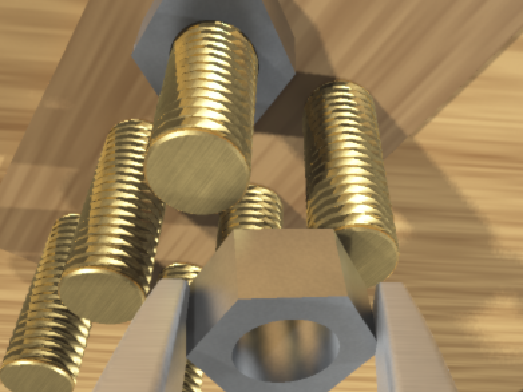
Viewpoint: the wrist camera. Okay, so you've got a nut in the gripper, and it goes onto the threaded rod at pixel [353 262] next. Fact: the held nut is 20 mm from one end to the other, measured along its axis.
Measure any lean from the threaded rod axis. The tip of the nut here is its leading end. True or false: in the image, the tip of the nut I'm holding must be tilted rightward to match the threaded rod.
True

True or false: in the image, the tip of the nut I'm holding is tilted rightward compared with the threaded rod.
False

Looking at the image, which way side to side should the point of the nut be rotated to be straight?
Right

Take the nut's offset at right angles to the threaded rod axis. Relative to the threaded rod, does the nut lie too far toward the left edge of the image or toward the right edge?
It lies too far toward the left edge.

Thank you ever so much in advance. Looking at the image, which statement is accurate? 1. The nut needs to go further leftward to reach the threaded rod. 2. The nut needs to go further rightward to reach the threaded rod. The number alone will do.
2
